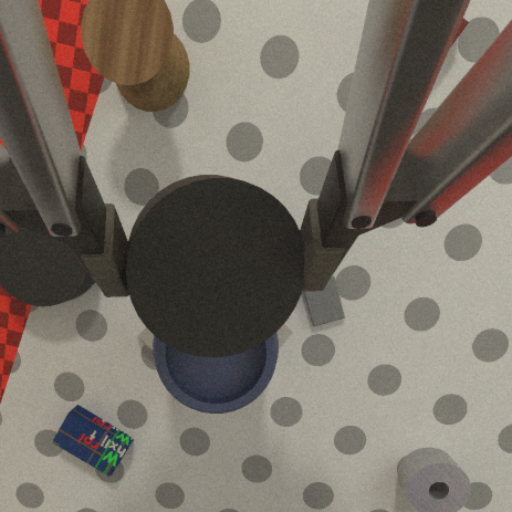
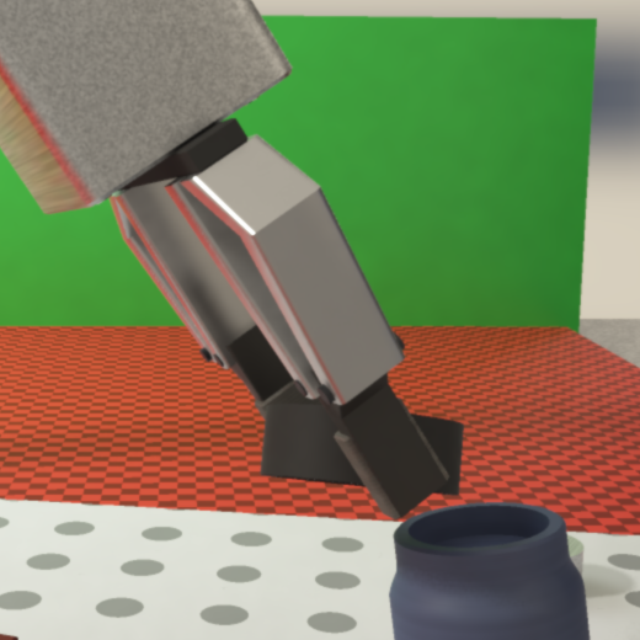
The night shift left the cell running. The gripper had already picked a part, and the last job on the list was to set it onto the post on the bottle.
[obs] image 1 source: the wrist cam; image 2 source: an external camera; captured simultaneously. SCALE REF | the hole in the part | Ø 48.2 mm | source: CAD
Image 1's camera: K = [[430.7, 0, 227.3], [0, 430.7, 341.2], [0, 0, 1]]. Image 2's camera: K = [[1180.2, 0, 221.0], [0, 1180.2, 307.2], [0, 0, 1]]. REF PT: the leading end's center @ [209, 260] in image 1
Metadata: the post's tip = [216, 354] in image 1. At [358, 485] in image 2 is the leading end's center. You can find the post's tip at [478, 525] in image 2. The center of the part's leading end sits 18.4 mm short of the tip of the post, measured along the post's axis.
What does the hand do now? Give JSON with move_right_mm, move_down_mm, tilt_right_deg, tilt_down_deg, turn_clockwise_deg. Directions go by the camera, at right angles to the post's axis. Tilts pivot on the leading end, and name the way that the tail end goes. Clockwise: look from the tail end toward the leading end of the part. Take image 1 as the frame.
{"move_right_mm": 2.1, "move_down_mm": 34.3, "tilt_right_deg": -10, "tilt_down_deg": -16, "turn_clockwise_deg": 0}
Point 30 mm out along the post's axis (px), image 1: [216, 369]
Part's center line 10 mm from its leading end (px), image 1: [214, 267]
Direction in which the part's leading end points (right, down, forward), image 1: [-0.20, -0.40, 0.90]
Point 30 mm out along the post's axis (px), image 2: [466, 419]
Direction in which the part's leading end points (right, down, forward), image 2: [-0.10, 0.98, -0.15]
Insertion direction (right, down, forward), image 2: [0.13, 0.99, 0.09]
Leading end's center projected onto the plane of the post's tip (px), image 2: [366, 551]
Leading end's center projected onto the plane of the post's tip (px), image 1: [210, 263]
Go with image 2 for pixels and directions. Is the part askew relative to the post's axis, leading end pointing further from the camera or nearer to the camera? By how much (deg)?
16° nearer
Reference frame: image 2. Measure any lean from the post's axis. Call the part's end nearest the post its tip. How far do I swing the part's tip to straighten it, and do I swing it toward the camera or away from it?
16°, away from the camera
